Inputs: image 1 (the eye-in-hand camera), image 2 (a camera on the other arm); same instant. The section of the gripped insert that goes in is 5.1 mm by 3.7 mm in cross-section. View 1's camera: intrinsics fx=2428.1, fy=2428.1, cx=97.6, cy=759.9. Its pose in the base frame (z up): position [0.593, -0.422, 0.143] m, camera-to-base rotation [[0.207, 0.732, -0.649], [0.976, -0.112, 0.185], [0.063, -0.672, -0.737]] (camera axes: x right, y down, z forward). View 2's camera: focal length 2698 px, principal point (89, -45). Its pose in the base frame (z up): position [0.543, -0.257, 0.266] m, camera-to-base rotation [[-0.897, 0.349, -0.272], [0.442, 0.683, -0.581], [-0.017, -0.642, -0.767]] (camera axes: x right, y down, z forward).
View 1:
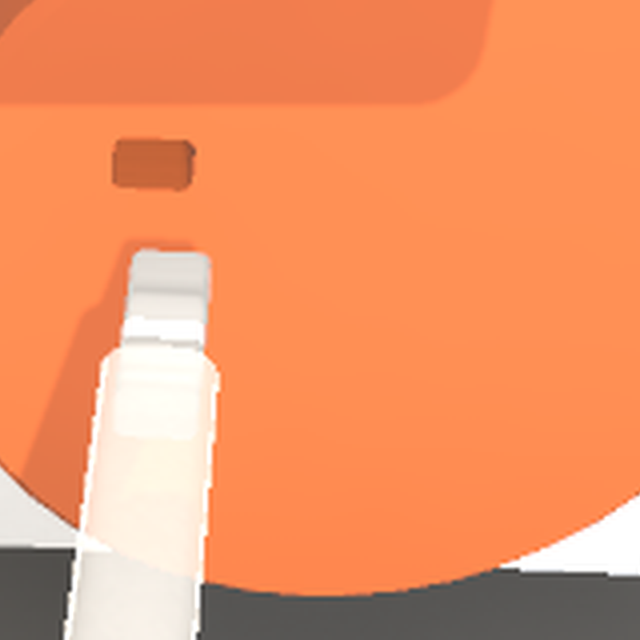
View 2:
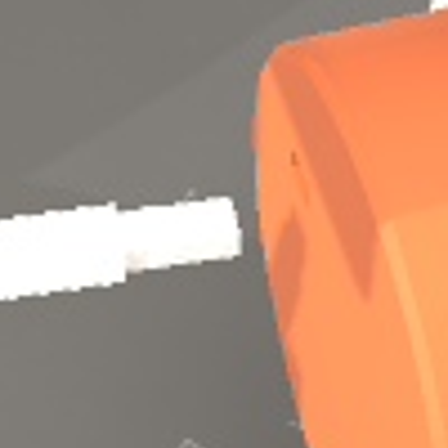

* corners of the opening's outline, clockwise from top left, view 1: (114, 136), (196, 140), (191, 191), (110, 187)
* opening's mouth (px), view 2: (300, 178)
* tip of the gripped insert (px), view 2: (234, 226)
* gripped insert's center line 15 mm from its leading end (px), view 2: (81, 248)
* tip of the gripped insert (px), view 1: (171, 274)
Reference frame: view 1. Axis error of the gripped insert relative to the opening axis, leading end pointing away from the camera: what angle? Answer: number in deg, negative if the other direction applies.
1
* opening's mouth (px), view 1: (153, 164)
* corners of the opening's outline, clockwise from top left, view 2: (292, 144), (309, 189), (307, 212), (291, 168)
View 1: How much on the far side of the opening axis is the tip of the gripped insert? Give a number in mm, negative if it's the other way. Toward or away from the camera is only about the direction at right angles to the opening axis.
3.7
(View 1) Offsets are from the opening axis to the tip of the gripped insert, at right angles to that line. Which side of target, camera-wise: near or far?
Far.
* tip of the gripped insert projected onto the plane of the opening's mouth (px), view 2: (302, 211)
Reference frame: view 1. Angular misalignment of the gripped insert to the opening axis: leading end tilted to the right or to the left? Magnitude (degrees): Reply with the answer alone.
5° right
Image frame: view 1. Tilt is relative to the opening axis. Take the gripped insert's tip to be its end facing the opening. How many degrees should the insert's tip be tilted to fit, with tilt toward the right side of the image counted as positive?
-5°
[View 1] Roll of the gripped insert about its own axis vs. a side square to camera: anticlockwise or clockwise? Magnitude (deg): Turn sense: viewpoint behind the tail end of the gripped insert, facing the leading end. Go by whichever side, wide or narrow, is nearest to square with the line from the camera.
4° anticlockwise
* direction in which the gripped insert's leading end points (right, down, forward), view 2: [0.99, -0.13, 0.10]
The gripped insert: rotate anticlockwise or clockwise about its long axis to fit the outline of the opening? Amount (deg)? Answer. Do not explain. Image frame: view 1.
4° clockwise
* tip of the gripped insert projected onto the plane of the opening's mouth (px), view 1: (168, 211)
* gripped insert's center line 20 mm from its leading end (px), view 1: (149, 474)
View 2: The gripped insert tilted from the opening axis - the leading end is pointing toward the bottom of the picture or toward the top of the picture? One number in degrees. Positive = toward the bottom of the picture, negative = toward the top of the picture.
4
